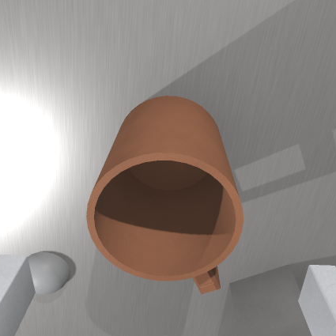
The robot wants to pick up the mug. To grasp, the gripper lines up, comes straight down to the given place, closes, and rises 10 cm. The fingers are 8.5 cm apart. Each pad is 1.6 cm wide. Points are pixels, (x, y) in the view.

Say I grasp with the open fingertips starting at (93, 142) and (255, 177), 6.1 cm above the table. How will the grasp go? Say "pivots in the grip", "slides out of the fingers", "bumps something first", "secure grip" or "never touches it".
secure grip
